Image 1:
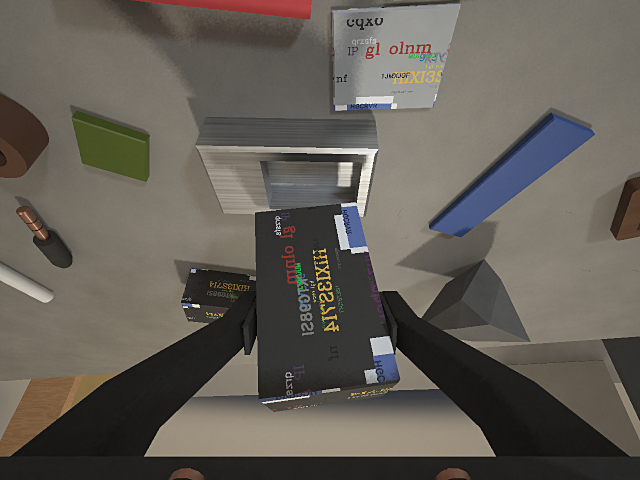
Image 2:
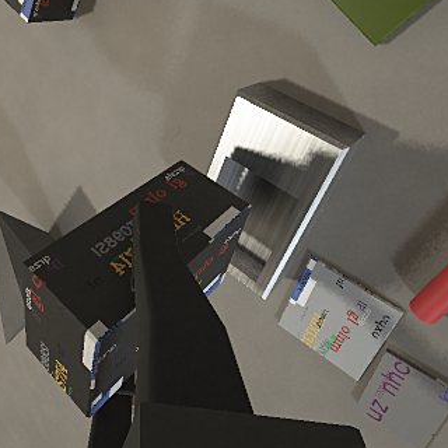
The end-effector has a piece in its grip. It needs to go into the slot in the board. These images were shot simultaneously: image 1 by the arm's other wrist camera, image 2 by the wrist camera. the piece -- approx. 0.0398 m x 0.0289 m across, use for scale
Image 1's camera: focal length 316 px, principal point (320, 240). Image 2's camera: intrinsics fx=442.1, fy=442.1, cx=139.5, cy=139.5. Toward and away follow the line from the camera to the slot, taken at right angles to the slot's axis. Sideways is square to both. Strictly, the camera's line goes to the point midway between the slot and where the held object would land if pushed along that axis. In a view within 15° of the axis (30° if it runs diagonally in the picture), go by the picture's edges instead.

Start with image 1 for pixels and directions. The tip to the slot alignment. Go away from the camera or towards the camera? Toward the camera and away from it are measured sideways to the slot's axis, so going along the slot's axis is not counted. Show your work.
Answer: Image 1: tip at (307, 227), slot at (311, 188)
Image 2: tip at (203, 221), slot at (241, 220)
Let g be the gap along the axis, d the offset away from image 1's camera, and s the offset to the right in image 1
s ≈ -1.0 mm
In image 1 it looks 16.9 mm out along the axis: 0.73 g + 0.69 d = 16.9
In image 2 it looks -7.8 mm across the axis (down is positive): -0.95 d + 0.3 s = -7.8
Solving: g = 15.7 mm, d = 7.9 mm
Answer: towards
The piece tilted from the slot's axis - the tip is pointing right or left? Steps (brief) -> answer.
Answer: Tip at (307, 227)
50 mm back along its center line: (322, 344)
If it were straight, that would be at (299, 345)
The difference has a component of 23.0 px right
At about 2.92 px/mm, that's 23.0 / 2.92 = 7.9 mm
Its back end leans asin(7.9 / 50) = 9° that way, so its tip points left
Answer: left
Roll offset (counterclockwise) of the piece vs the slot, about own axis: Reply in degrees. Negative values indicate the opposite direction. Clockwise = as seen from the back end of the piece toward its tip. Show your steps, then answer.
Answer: Across its tip, its midline runs from (262, 232) to (350, 223)
Matched to the slot, that would run from (262, 232) to (350, 223)
So it's rolled about 0°
Answer: 0
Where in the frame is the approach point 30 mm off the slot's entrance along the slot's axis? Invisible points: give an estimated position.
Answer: (308, 245)
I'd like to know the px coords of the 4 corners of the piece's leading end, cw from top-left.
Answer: (256, 212), (353, 202), (348, 240), (266, 249)
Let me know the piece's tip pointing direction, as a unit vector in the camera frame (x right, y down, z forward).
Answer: [-0.13, -0.83, 0.55]
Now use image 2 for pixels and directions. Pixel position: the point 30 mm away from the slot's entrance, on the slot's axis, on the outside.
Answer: (197, 254)
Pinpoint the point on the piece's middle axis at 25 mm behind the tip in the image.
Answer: (158, 259)
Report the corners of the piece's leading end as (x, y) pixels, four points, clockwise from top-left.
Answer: (184, 161), (250, 205), (222, 278), (166, 234)
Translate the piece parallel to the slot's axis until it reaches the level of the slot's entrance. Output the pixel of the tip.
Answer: (225, 205)
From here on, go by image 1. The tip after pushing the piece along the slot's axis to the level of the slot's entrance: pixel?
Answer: (308, 199)
